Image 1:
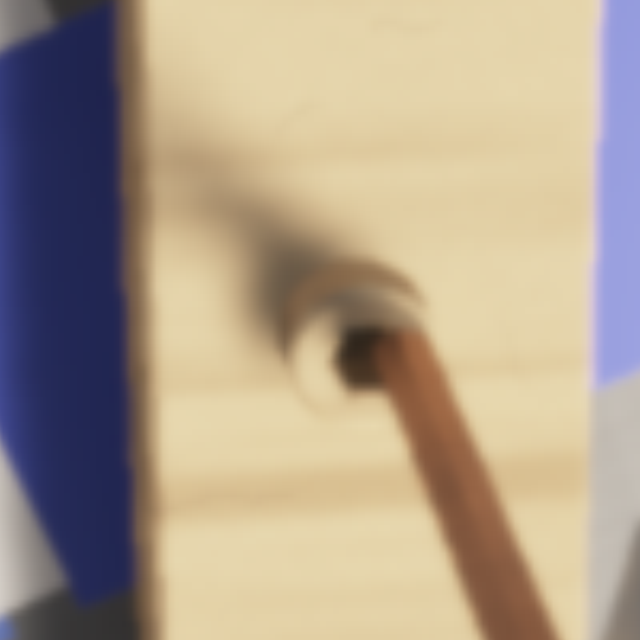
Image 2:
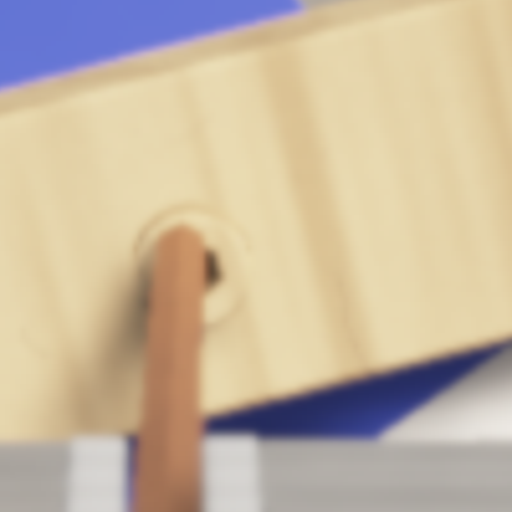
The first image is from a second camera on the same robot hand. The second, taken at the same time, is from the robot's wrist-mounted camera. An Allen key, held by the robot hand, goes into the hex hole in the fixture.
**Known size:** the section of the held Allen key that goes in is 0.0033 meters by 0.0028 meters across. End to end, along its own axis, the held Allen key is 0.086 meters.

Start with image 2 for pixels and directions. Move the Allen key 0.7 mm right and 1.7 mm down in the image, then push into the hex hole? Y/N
No. Roll the Allen key 15 degrees counterclockwise, as seen from its rear end. Then make that move, and push it straight in.
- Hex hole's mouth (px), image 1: [365, 361]
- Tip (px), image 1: [404, 355]
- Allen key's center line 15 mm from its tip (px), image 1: [456, 482]
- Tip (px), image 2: [181, 246]
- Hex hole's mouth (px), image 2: [192, 273]
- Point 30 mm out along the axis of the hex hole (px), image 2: [198, 394]
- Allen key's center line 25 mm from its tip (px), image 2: [176, 342]
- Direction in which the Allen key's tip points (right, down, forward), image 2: [0.02, -0.24, 0.97]
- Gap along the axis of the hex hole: 0.2 mm
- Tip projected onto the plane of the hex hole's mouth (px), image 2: [181, 246]
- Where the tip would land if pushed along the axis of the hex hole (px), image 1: [403, 354]
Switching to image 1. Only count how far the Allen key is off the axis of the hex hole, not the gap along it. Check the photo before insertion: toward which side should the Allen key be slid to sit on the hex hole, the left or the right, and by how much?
The left, 1.8 mm
